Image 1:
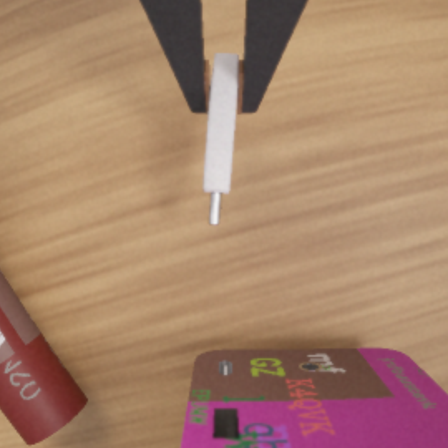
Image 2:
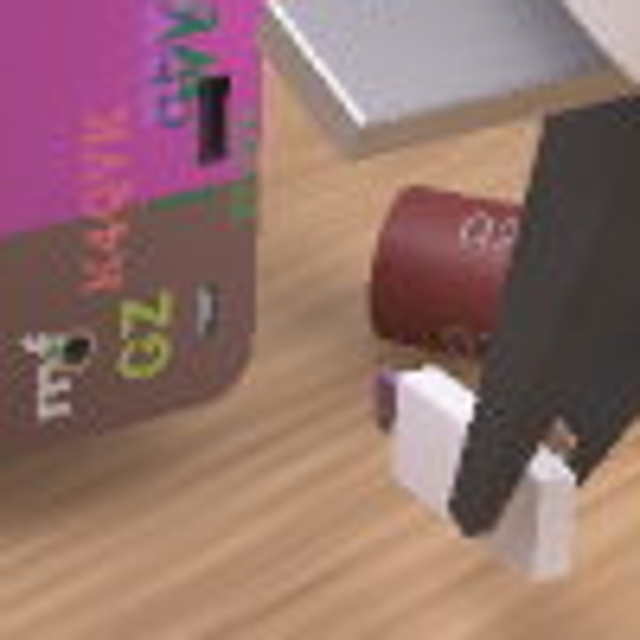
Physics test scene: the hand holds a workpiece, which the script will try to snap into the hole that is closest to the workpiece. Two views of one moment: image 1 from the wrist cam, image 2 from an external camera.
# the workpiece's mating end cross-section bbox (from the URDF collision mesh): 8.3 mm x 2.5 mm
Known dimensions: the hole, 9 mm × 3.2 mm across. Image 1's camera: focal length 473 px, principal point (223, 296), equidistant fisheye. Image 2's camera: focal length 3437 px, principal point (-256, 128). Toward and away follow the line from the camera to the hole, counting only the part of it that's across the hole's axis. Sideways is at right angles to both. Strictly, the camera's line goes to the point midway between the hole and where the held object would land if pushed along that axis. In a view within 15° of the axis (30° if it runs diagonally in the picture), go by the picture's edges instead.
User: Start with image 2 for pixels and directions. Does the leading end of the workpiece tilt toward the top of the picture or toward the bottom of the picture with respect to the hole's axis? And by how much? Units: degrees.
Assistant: Up, 3 degrees

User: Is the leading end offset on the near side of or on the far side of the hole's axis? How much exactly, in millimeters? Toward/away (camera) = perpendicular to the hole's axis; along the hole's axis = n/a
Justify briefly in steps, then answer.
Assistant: Image 2: leading end at (381, 398), hole at (207, 315)
Image 1: leading end at (214, 223), hole at (225, 367)
Let g be the gap along the axis, d the offset away from image 2's camera, and s the offset downward in image 2
s ≈ -3.3 mm
In image 2 it looks 23.6 mm out along the axis: 0.67 g + 0.74 d = 23.6
In image 1 it looks 31.2 mm out along the axis: 0.93 g + 0.23 d + 0.28 s = 31.2
Solving: g = 34.3 mm, d = 0.8 mm
Answer: Far side, 0.8 mm
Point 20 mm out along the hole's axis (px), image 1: (225, 286)
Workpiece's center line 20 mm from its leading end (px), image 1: (220, 133)
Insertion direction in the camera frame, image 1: [0.00, 0.98, 0.22]
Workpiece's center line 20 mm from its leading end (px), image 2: (473, 467)
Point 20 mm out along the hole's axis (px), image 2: (296, 373)
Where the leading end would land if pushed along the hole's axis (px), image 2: (223, 297)
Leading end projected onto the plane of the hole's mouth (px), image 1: (214, 370)

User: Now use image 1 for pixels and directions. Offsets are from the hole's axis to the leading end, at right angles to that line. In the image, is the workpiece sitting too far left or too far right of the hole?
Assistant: Left

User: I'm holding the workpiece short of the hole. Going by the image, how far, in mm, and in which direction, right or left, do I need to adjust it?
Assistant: 2.6 mm, right
